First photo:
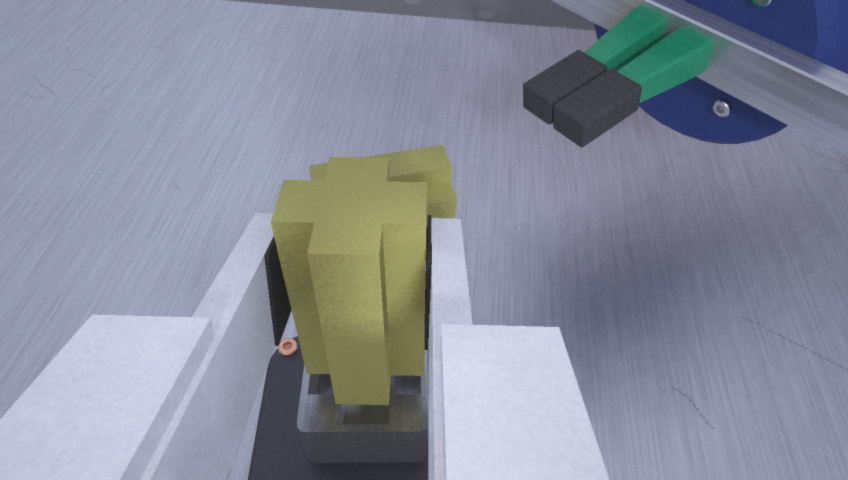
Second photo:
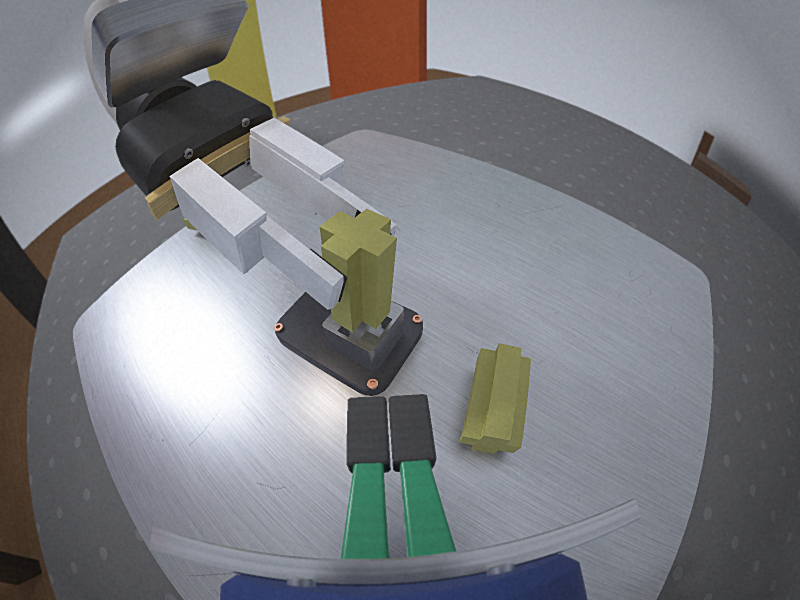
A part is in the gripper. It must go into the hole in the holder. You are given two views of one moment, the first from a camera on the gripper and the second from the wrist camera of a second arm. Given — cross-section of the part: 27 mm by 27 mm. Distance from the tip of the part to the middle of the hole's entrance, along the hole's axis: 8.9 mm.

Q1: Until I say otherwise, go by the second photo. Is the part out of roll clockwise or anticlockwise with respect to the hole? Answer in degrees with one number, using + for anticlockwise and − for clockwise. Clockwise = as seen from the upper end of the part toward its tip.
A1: -2
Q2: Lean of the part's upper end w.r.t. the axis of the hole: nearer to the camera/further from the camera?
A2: Nearer
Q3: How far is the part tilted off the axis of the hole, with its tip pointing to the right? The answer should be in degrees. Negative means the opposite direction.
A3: -5
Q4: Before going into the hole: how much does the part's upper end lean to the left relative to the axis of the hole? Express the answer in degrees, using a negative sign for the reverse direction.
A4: -5
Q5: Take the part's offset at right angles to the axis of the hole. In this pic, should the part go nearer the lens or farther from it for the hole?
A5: Farther
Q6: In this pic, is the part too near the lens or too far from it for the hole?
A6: Too near
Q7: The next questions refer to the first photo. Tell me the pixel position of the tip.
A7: (367, 353)
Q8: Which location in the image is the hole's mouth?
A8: (365, 370)
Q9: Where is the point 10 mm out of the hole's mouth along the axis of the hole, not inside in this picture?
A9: (363, 351)
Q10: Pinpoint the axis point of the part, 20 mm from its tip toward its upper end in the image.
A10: (361, 298)
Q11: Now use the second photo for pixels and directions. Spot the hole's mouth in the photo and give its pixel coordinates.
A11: (362, 316)
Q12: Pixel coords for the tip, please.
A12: (359, 306)
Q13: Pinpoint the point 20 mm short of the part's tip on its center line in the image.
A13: (358, 279)
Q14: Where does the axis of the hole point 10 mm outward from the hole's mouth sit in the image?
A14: (360, 304)
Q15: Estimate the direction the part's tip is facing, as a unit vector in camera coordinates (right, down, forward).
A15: [-0.08, 0.60, 0.80]
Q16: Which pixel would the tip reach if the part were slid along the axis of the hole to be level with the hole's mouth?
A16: (361, 317)
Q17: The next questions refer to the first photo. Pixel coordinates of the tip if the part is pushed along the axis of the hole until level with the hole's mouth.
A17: (369, 370)
